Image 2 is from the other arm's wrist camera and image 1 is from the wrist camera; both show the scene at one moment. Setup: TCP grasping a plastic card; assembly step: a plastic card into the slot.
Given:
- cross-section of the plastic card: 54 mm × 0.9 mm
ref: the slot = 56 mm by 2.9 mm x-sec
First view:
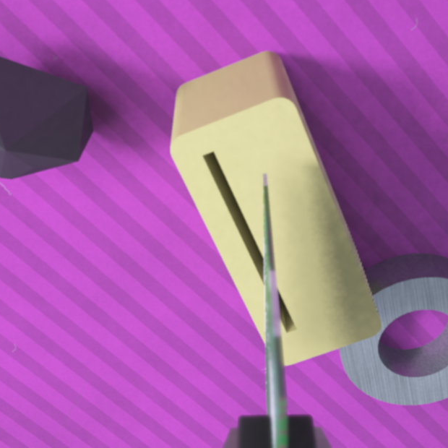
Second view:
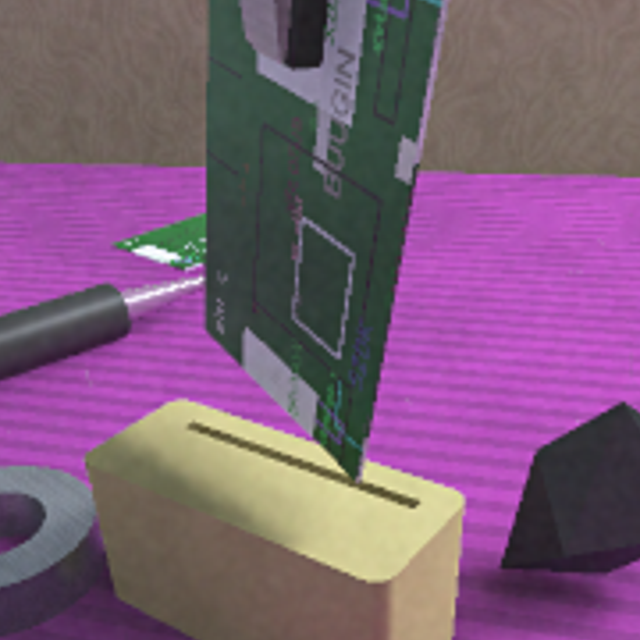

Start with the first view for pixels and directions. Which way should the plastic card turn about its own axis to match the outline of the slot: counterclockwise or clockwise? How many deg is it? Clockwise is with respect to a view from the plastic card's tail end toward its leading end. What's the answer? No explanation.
counterclockwise, 21°
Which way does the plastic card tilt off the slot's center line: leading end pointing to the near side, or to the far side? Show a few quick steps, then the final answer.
If it were straight, the plastic card would be seen about 35° from end-on
It's seen about 25° from end-on
Its tail end leans 35 - 25 = 10° to the near side, so its leading end points to the far side
Answer: far side
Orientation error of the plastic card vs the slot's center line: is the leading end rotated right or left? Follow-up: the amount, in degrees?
right, 2°
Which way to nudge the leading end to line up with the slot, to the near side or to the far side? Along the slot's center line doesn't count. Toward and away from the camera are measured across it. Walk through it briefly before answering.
The first view: leading end at (266, 285), slot at (252, 247)
The second view: leading end at (275, 398), slot at (293, 461)
Let g be the gap along the axis, d the offset away from the first view's camera, and s the offset to the right in the first view
s ≈ 2.2 mm
In the first view it looks 8.8 mm out along the axis: 0.53 g + 0.85 d - 0.01 s = 8.8
In the second view it looks 11.9 mm out along the axis: 0.84 g + 0.43 d - 0.31 s = 11.9
Solving: g = 14.2 mm, d = 1.5 mm
Answer: near side
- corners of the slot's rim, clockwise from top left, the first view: (202, 155), (213, 151), (297, 329), (286, 333)
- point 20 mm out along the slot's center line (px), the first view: (257, 295)
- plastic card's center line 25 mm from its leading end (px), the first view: (269, 339)
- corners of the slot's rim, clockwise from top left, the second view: (183, 427), (192, 421), (422, 501), (414, 509)
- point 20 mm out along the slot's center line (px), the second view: (288, 368)
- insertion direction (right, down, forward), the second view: [0.06, 0.79, 0.60]
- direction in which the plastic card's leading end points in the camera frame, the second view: [-0.08, 0.71, 0.70]
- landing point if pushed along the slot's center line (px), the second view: (279, 462)
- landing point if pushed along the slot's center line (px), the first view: (262, 252)
